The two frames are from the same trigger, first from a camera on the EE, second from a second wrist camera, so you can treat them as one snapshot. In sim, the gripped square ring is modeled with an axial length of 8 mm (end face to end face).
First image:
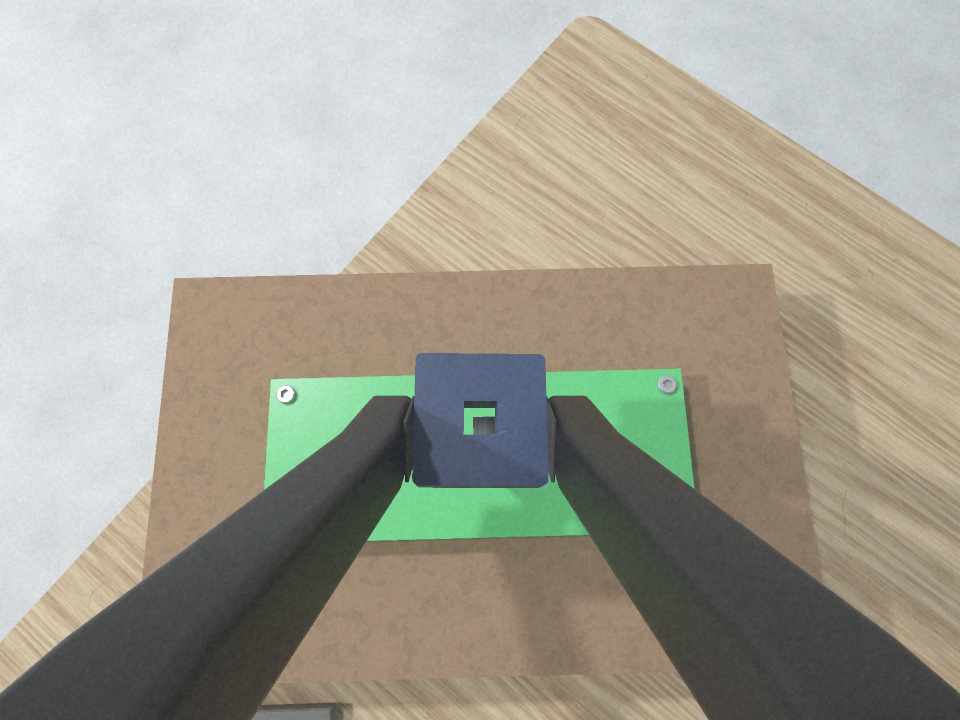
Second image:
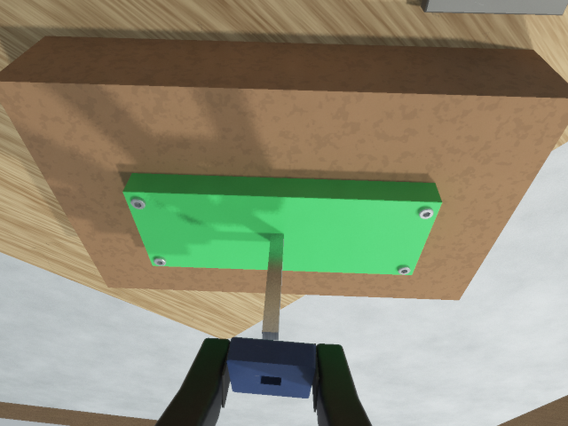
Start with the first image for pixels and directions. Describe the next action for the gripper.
Tilt the gripped square ring's tail end 2 deg left, pivoting on its leading end. Shift the gripped square ring 1.6 mm right. Then push it straight on.
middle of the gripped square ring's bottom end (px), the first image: (479, 423)
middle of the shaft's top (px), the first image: (485, 429)
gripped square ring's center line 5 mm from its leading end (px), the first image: (480, 420)
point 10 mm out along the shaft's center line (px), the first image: (486, 422)
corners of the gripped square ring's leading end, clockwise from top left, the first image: (417, 362), (540, 363), (543, 488), (414, 487)
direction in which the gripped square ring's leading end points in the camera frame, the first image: [-0.04, 0.26, 0.97]
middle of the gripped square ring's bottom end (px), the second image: (273, 358)
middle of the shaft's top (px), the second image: (270, 336)
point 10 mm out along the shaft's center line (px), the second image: (268, 362)
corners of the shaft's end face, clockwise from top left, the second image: (261, 331), (278, 332), (278, 340), (262, 339)
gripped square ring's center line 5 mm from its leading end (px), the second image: (271, 371)
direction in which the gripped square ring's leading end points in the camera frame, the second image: [0.07, -0.71, 0.70]
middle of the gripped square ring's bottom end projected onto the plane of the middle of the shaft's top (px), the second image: (274, 336)
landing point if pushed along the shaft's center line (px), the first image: (479, 429)
